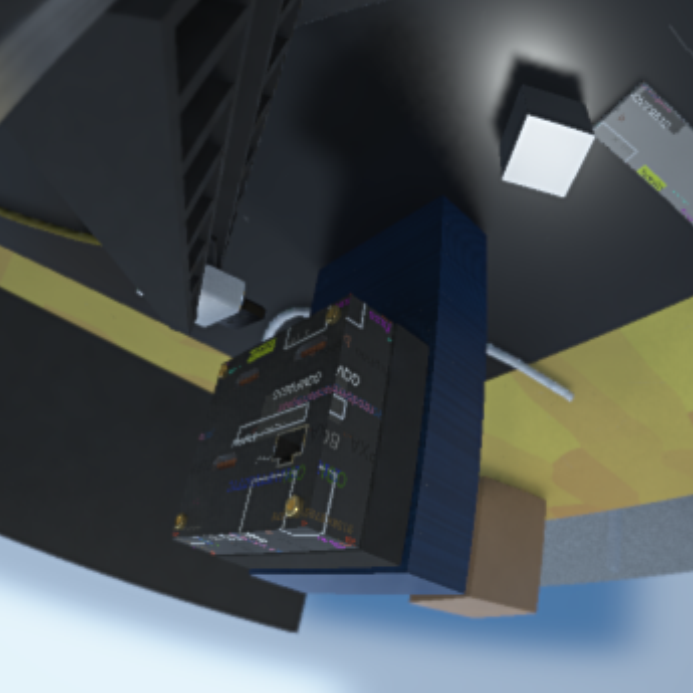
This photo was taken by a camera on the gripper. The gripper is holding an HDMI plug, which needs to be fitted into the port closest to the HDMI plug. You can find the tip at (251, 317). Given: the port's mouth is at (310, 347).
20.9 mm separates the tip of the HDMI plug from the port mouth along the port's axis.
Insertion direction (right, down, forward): [0.82, 0.42, 0.38]
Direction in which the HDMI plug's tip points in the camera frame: [0.83, 0.32, 0.46]
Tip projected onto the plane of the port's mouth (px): (308, 351)
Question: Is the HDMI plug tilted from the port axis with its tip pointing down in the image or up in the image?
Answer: Up
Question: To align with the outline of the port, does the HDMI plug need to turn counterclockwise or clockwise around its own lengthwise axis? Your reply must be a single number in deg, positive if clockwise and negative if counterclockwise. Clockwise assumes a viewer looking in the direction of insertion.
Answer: -6
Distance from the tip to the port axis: 1.5 mm
